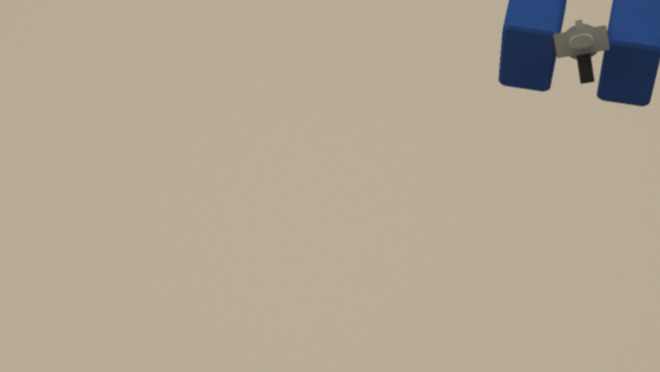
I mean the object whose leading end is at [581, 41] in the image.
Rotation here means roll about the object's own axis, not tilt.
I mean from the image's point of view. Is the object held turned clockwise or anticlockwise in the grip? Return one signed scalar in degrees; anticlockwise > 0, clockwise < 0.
18

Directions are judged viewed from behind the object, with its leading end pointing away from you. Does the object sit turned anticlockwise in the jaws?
no
